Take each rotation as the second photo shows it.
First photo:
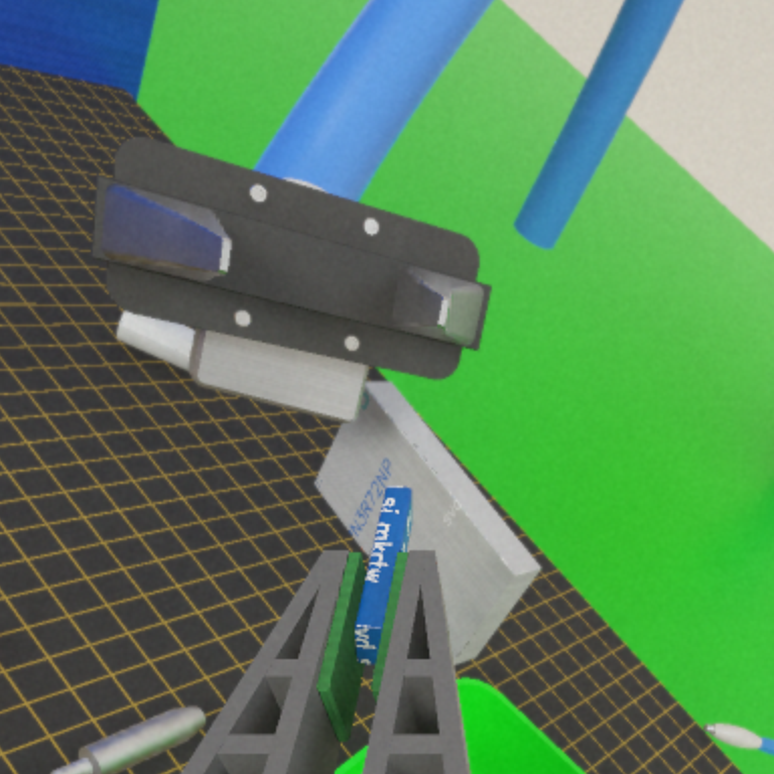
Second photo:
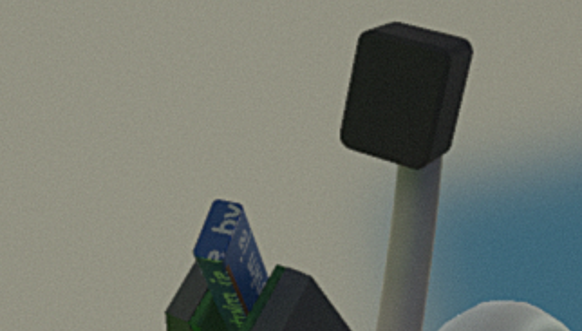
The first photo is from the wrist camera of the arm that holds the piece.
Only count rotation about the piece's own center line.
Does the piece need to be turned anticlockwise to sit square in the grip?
no

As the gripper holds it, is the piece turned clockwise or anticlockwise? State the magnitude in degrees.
anticlockwise, 9.2°
